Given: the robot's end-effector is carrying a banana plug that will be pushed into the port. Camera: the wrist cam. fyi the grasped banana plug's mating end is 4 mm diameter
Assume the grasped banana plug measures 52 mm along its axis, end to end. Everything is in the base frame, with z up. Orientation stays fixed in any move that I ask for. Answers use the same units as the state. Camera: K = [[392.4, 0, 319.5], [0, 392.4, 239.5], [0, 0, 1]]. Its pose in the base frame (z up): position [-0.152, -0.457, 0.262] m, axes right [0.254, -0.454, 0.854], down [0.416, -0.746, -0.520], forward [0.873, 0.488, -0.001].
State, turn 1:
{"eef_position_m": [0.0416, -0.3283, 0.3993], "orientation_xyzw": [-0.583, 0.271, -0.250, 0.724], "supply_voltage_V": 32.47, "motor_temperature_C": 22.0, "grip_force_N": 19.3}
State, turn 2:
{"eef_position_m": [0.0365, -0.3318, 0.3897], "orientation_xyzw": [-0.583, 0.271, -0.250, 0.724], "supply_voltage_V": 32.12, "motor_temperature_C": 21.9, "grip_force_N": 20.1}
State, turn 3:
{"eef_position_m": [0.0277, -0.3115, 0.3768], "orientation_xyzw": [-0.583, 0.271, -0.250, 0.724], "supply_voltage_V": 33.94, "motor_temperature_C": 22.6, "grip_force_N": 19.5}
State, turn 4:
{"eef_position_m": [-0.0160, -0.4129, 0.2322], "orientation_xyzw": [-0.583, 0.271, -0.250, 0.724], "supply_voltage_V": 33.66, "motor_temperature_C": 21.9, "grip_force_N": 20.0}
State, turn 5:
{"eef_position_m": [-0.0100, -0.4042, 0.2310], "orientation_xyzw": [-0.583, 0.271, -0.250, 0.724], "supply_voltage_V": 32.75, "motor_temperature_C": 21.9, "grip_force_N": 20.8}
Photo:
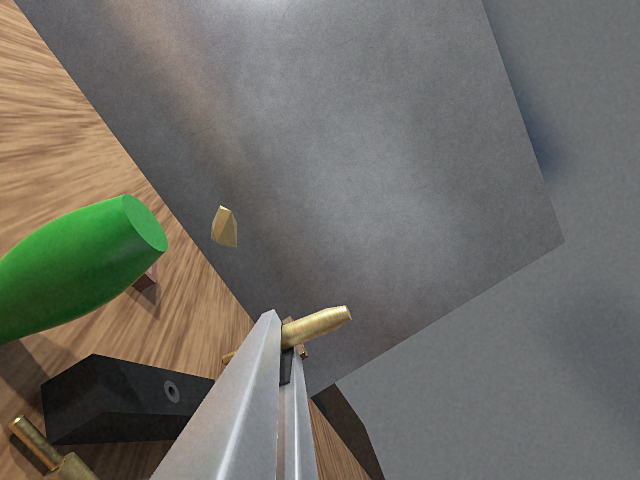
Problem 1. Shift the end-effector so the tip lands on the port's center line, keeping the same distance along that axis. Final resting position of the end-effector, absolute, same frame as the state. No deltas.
[-0.0090, -0.4035, 0.2310]
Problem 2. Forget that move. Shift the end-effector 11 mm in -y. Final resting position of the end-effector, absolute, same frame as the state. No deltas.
[-0.0100, -0.4152, 0.2310]
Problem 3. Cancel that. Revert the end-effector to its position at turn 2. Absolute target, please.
[0.0365, -0.3318, 0.3897]
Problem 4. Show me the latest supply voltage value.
32.75 V
